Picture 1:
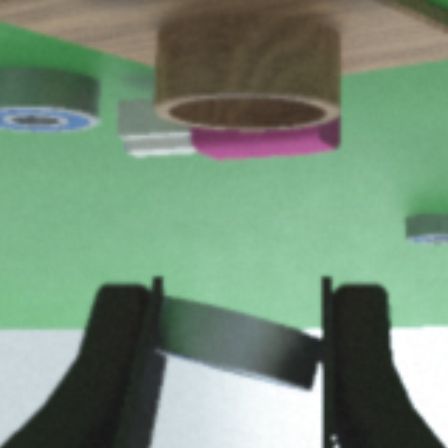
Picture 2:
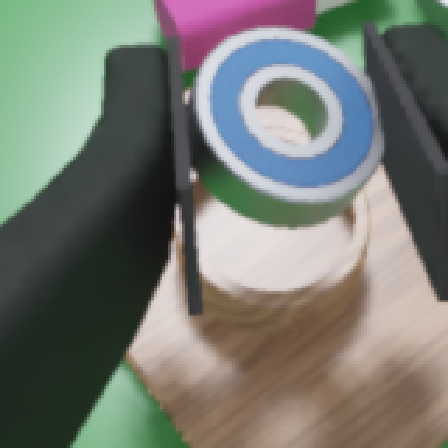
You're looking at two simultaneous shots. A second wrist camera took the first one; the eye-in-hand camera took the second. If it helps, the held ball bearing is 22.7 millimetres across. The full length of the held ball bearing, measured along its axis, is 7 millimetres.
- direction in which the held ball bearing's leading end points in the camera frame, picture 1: [0.25, -0.92, 0.31]
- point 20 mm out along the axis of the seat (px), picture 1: (245, 253)
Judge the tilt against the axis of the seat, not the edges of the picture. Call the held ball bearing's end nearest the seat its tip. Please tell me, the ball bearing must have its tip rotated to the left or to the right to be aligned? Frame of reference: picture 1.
To the left.
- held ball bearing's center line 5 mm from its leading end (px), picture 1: (235, 355)
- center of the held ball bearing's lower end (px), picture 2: (274, 139)
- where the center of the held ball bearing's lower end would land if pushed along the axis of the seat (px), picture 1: (248, 106)
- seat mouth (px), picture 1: (247, 113)
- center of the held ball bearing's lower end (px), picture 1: (245, 318)
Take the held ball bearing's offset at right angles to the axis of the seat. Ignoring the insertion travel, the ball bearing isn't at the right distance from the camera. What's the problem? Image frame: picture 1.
It's too close to the camera.
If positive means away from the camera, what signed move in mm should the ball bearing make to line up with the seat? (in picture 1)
+5 mm
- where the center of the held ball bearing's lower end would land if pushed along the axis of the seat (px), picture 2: (271, 244)
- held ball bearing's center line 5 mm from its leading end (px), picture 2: (286, 118)
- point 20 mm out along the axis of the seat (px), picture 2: (272, 140)
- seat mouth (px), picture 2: (270, 211)
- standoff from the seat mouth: 29 mm
